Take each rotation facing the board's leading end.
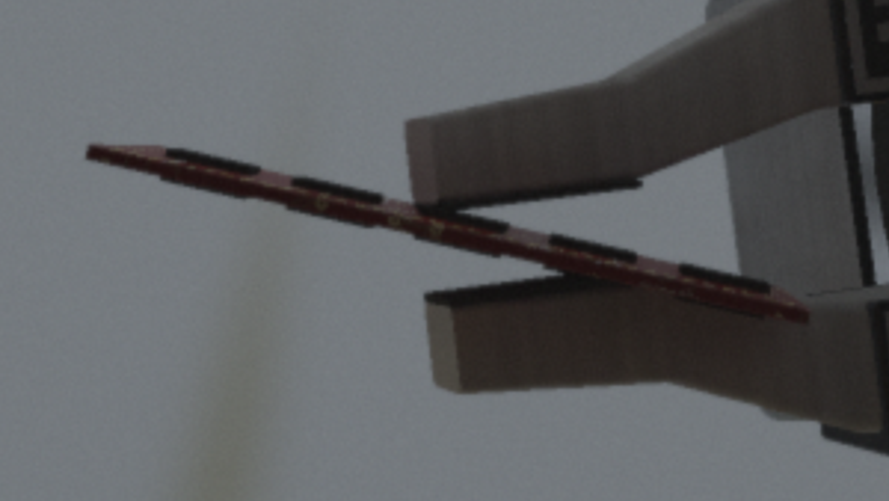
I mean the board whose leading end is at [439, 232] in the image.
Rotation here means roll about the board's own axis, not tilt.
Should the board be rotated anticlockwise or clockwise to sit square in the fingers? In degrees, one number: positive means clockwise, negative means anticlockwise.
-19

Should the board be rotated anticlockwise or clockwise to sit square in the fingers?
Anticlockwise
